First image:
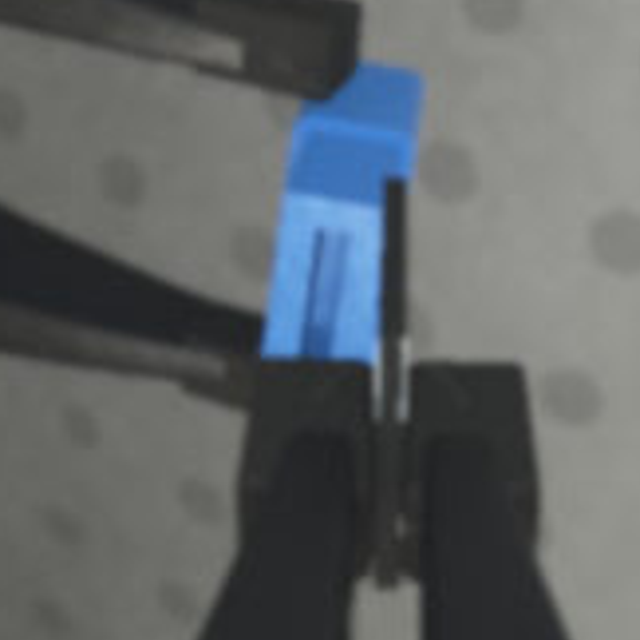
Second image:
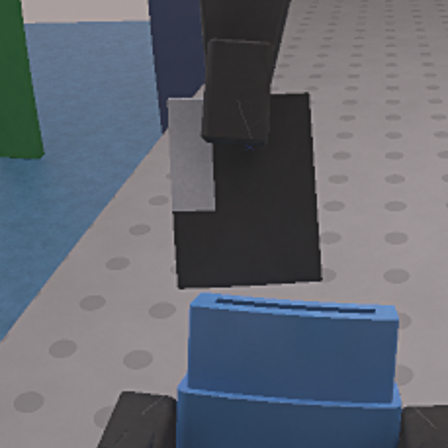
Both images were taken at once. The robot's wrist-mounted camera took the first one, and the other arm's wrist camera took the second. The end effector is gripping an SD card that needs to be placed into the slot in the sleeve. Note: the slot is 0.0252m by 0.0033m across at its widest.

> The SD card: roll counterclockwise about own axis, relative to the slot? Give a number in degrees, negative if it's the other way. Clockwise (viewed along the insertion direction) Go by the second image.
7.4

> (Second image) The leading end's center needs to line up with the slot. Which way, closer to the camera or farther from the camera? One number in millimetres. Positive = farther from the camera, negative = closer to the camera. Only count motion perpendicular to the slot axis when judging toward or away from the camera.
-7

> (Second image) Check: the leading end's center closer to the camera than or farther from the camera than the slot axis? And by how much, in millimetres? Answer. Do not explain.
Farther, 7 mm

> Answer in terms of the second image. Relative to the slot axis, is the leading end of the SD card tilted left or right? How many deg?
Right, 7.0°

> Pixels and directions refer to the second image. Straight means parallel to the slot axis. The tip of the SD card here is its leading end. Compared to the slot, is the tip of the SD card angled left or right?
Right.

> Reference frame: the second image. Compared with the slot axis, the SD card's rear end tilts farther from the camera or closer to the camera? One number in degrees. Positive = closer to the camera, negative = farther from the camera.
-3.8

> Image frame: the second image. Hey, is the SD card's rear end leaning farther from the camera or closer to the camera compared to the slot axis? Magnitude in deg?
Farther, 3.8°

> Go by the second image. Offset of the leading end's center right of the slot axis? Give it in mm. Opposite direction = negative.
-7

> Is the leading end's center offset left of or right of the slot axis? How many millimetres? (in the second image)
Left, 7 mm

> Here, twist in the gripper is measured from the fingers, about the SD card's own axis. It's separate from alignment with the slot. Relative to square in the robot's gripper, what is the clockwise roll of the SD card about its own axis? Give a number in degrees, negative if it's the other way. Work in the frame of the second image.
0.0

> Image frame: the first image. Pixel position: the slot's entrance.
[318, 333]

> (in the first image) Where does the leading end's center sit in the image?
[392, 289]

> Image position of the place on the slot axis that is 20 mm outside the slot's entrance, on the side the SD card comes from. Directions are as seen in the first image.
[288, 458]

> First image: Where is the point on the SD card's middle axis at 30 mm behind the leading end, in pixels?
[388, 458]

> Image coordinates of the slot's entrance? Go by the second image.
[295, 307]

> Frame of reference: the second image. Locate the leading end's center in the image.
[250, 285]

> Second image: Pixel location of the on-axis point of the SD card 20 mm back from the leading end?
[242, 167]

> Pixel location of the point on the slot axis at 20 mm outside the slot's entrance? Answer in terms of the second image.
[302, 182]

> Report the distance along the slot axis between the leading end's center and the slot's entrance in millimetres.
2 mm

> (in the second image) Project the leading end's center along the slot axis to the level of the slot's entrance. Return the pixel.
[249, 294]

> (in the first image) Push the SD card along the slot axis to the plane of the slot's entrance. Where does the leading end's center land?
[393, 280]

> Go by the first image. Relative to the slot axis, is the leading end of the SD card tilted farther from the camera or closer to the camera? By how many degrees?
Farther, 7.4°

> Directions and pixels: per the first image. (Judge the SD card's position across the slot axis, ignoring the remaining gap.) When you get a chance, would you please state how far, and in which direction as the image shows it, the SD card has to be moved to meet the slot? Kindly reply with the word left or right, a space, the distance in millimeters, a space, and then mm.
left 6 mm
